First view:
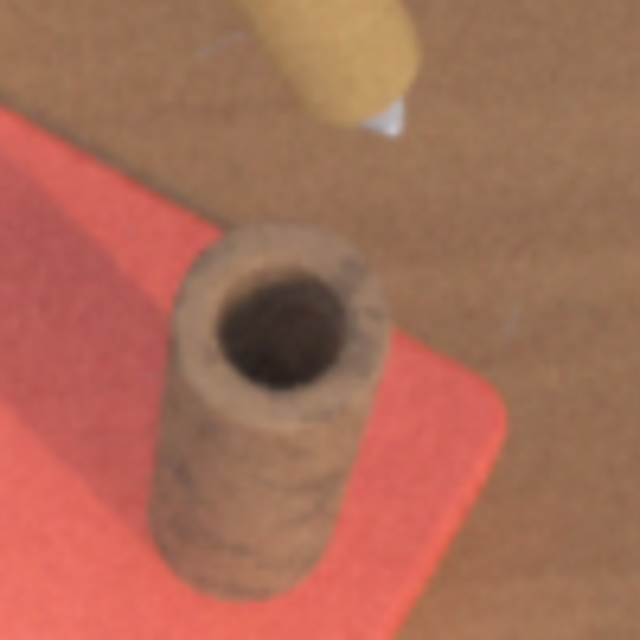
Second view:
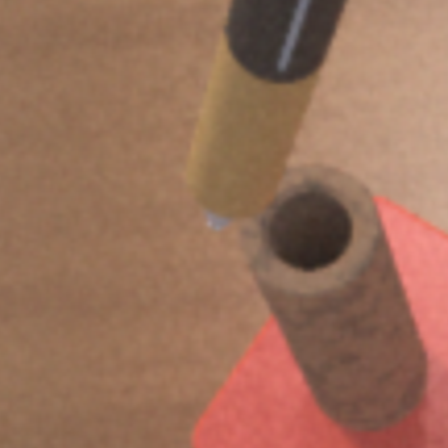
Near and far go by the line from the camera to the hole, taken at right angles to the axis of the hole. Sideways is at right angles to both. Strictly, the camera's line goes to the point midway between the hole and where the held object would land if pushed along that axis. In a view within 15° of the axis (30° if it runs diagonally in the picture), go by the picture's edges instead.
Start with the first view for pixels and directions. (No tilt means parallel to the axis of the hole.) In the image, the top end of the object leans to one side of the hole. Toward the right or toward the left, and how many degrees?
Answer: Toward the left, 17.3°
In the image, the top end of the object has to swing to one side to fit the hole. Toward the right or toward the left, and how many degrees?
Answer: Toward the right, 17.3°
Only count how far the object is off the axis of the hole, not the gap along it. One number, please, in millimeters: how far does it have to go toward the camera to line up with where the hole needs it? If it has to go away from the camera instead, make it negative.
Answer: +8.6 mm
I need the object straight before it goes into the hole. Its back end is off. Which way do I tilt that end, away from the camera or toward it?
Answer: Away from the camera.
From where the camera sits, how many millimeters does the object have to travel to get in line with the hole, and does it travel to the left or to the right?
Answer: 4.3 mm, to the left
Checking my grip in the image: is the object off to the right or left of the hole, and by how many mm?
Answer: Right, 4.3 mm
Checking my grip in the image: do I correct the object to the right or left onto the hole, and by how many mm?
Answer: Left, 4.3 mm
